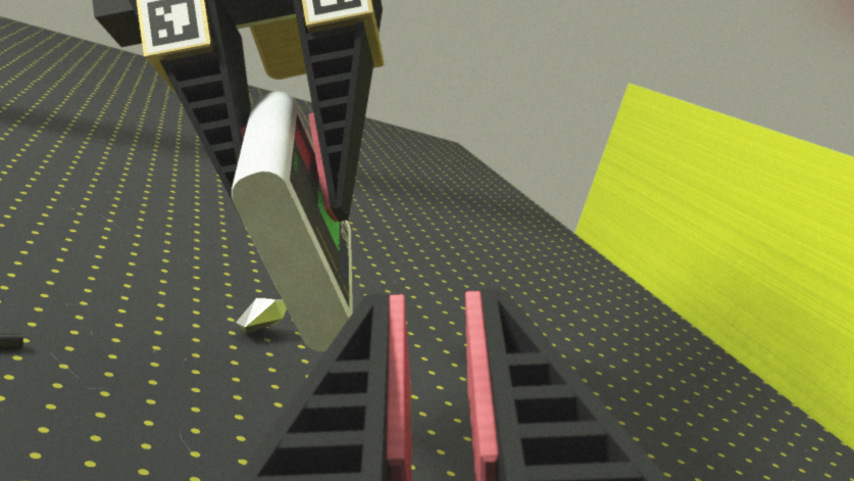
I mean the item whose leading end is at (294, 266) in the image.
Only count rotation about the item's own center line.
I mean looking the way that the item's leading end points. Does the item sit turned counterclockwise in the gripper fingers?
No
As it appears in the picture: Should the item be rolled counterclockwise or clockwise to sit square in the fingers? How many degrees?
9.8° clockwise
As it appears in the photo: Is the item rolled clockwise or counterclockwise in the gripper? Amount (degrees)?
9.8° counterclockwise
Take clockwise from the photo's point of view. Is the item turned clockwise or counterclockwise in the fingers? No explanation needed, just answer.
Counterclockwise
